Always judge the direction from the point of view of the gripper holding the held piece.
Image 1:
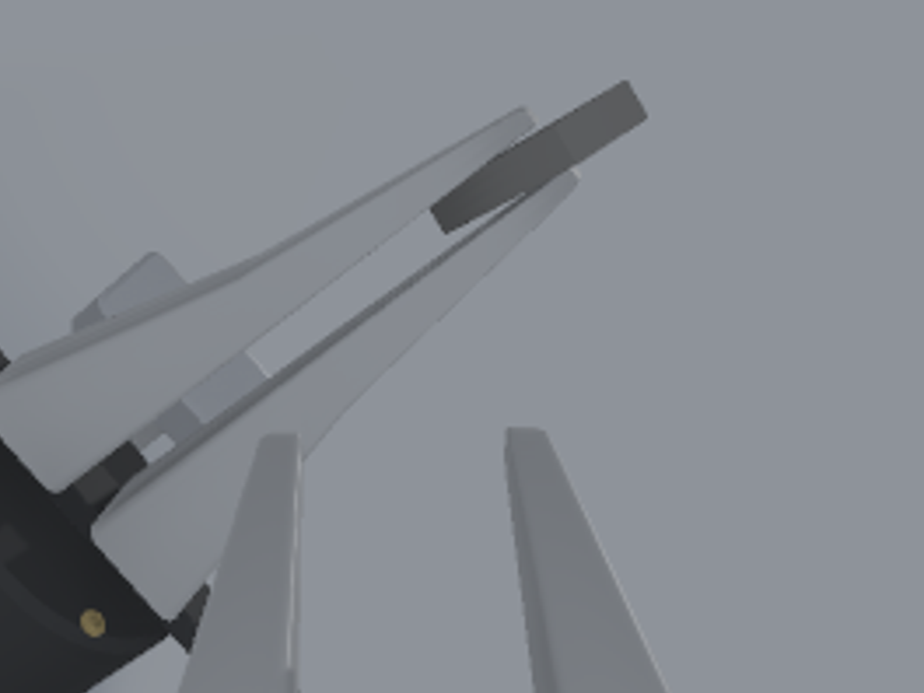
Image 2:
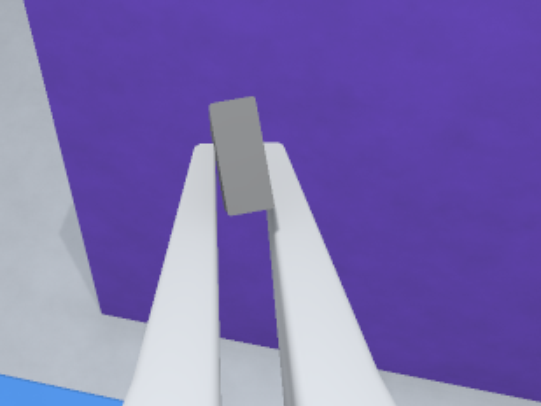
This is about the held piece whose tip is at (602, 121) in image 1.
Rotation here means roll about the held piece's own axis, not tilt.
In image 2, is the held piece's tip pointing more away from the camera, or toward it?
Away
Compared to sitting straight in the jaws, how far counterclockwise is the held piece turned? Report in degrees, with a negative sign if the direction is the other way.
9
